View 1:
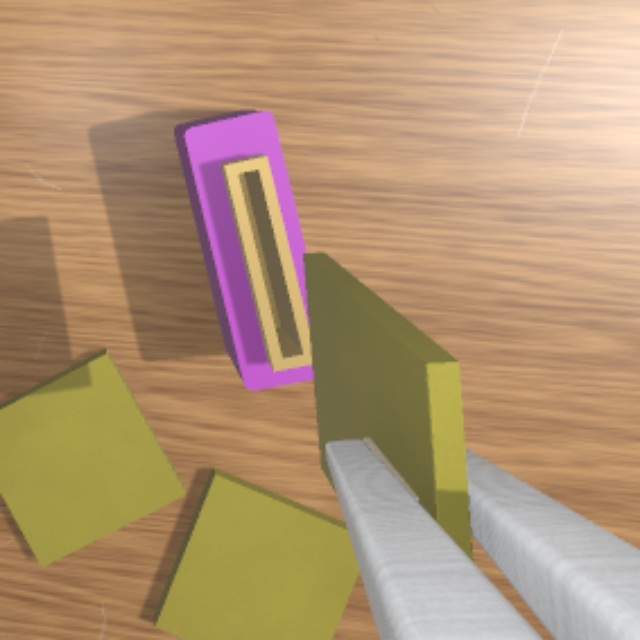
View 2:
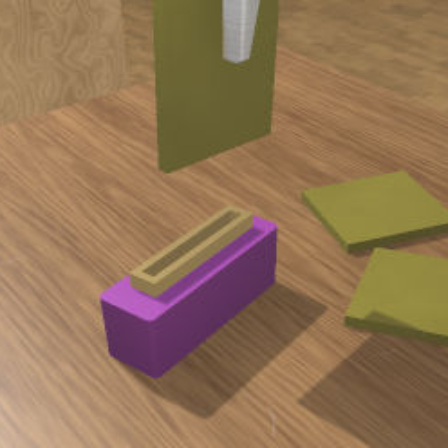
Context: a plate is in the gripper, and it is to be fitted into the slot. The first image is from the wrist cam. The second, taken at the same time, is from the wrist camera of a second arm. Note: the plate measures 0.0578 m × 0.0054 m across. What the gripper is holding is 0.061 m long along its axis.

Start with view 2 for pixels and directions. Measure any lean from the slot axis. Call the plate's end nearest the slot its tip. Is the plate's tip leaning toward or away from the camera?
It's leaning toward the camera.
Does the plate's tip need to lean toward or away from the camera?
It needs to lean away from the camera.
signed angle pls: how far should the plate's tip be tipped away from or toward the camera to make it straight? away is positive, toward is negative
+3°
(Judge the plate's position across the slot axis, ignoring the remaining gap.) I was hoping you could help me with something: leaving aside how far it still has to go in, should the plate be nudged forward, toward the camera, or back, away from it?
forward
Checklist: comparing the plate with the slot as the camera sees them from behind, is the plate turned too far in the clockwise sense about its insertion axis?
Yes
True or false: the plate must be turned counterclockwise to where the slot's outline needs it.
True
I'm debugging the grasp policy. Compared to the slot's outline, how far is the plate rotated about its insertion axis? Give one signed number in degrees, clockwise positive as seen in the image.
7°
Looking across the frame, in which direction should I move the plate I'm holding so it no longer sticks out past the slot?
To the left.
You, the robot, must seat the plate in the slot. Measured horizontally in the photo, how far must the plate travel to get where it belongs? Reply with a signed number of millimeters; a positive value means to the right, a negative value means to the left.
-10.8 mm
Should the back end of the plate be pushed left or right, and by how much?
Left, 2°
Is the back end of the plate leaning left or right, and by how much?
Right, 2°
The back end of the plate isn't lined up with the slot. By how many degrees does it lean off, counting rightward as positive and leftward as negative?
+2°
